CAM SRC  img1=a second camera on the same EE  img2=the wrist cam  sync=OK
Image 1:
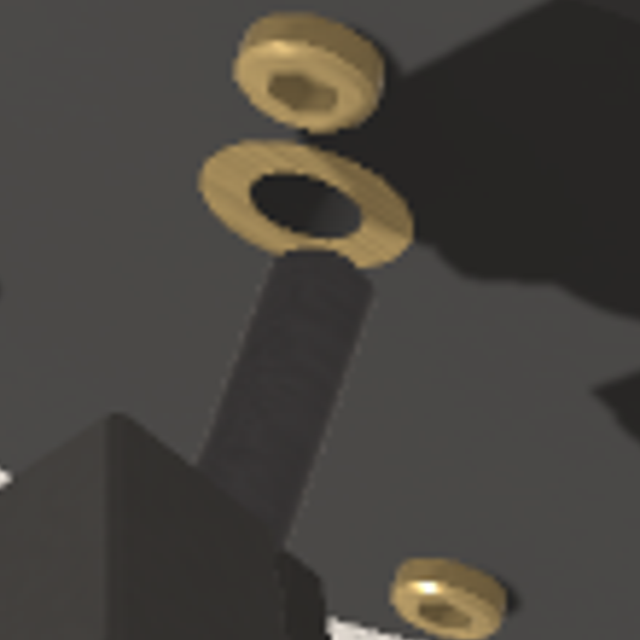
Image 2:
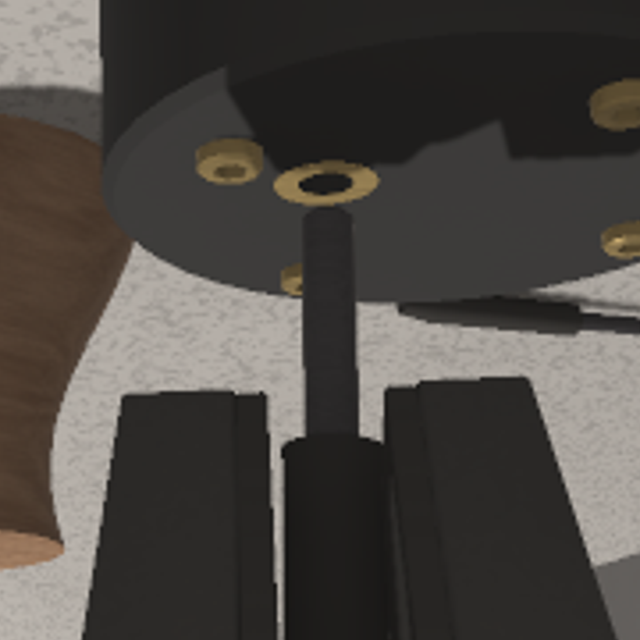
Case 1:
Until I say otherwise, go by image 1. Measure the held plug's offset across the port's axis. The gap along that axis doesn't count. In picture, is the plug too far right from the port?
Yes
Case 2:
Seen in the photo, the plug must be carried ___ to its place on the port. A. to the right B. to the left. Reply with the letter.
B
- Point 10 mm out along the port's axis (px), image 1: [229, 437]
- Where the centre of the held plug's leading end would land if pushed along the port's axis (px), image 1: [350, 193]
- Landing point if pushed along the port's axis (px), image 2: [325, 171]
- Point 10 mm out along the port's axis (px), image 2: [333, 305]
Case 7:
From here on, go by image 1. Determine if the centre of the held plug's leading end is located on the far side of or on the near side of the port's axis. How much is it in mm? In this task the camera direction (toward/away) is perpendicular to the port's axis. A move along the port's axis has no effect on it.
Near side, 1.8 mm
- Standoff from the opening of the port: 3.3 mm
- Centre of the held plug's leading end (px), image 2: [327, 212]
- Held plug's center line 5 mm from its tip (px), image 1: [284, 384]
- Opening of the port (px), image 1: [306, 205]
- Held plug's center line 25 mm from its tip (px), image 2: [333, 544]
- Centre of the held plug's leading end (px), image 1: [326, 269]
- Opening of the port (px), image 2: [326, 183]
